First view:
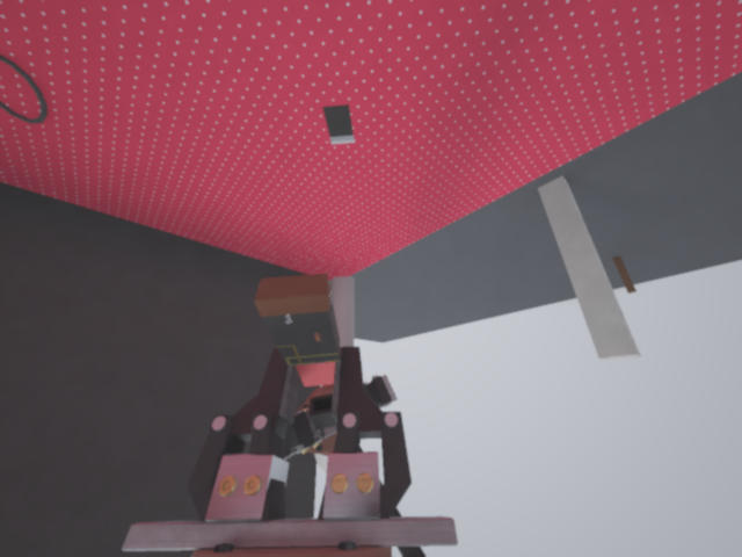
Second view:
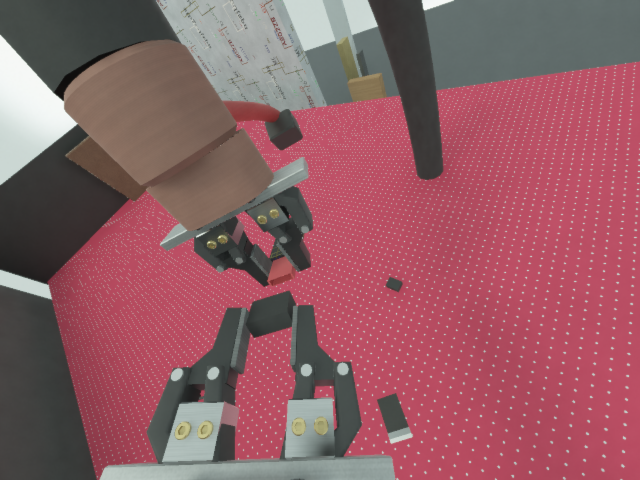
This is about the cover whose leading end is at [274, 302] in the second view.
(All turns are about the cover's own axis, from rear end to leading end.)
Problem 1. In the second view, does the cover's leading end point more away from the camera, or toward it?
Away
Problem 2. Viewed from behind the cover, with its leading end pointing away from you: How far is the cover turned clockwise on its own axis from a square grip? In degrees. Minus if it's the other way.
-17
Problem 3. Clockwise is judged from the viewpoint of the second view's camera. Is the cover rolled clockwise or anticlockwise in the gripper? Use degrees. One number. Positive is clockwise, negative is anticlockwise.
-17
